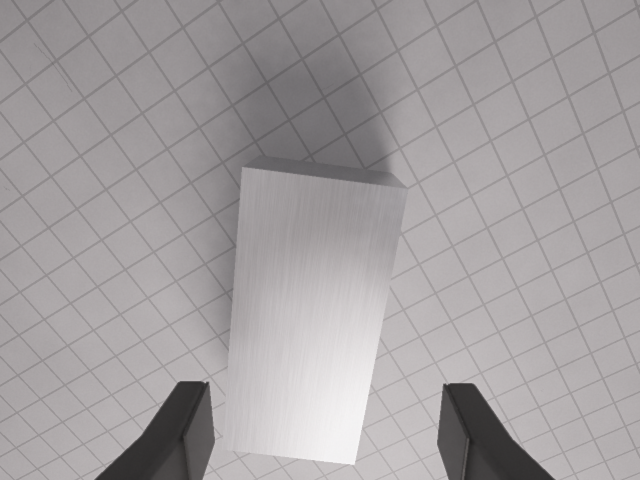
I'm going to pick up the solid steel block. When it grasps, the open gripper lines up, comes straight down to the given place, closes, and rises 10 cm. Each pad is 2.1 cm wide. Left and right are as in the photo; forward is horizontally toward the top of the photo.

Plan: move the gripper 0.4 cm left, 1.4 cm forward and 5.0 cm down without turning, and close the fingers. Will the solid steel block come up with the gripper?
Yes
